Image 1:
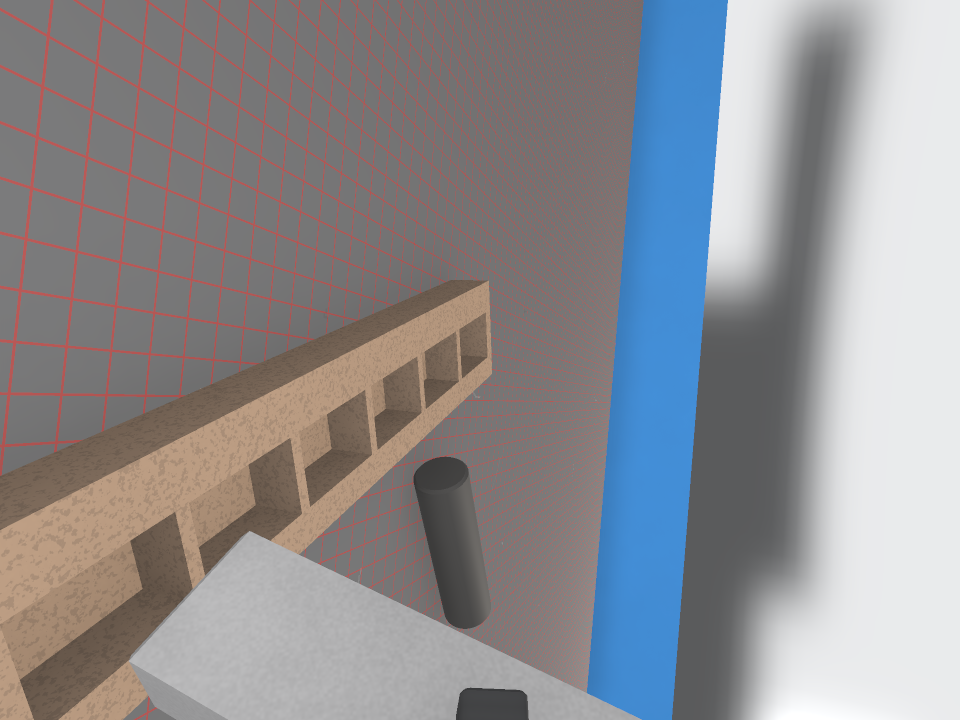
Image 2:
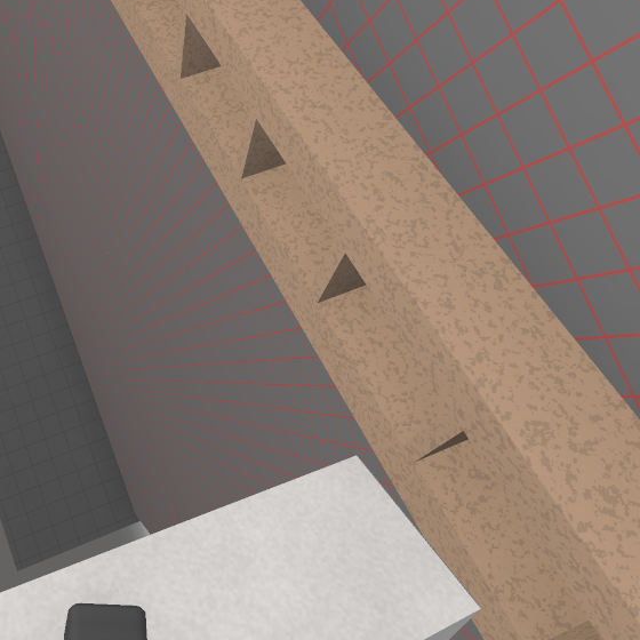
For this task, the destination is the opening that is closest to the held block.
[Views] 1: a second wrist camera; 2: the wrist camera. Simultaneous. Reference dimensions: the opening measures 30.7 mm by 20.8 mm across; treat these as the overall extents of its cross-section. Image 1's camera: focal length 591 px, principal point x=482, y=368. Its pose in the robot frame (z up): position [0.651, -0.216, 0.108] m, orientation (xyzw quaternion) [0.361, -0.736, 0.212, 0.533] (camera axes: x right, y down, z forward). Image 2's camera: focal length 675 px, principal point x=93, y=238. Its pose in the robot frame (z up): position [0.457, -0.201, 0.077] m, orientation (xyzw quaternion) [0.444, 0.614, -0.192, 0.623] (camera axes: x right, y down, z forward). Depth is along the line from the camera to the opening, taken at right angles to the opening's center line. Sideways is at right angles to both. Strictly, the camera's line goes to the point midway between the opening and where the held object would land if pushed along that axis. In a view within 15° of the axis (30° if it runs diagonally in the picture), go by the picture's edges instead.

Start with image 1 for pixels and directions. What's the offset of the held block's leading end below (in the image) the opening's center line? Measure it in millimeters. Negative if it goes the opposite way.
-3
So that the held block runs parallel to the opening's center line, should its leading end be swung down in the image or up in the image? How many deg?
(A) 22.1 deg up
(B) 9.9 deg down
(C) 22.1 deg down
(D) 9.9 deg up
B
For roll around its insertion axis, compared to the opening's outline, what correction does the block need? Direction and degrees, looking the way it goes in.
Clockwise 16.0°
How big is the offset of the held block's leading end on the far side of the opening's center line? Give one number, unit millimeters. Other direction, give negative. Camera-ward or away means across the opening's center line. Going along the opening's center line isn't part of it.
3
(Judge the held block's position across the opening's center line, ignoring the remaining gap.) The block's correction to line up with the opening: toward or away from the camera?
Toward
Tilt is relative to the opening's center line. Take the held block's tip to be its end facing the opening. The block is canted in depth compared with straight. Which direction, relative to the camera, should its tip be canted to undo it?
Away from the camera
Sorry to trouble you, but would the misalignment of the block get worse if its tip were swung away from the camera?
No
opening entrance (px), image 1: x=114, y=612
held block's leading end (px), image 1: x=199, y=612
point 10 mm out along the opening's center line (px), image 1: x=158, y=625
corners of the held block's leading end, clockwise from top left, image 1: x=241, y=536, x=252, y=578, x=153, y=694, x=131, y=655
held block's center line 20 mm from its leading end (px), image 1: x=298, y=665
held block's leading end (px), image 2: x=398, y=548
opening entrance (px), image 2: x=495, y=541
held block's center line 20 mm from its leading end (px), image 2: x=295, y=596
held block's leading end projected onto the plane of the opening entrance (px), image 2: x=477, y=513
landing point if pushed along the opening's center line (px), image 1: x=136, y=594
